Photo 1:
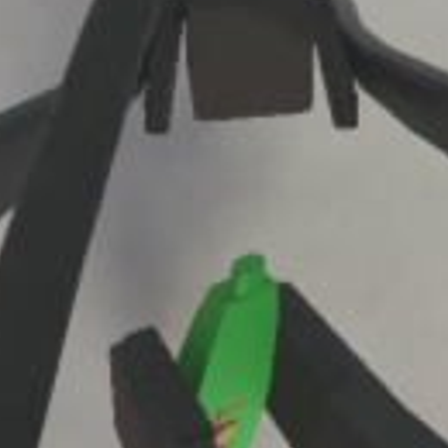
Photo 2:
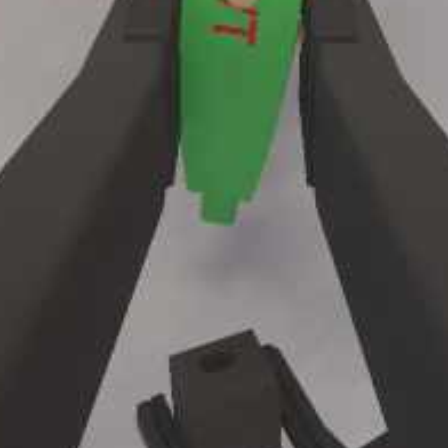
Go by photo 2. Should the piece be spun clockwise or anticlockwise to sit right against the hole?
anticlockwise
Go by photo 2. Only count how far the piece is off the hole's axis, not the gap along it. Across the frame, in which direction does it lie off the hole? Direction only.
right
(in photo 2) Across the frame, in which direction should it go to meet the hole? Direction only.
left
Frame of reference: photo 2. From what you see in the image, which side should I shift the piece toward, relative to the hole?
The left
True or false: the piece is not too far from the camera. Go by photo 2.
True
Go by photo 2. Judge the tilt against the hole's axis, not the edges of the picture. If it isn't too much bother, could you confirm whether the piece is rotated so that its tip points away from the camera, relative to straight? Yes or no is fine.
No
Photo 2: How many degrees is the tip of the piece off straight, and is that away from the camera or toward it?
6°, toward the camera
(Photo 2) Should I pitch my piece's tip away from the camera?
Yes.
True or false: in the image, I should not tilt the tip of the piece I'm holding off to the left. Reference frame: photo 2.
True
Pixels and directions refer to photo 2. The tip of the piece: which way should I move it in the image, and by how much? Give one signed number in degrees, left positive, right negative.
-9°
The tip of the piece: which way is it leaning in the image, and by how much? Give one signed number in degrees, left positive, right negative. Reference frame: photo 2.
9°
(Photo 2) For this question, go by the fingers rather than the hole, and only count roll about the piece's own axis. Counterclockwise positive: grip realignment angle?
+8°
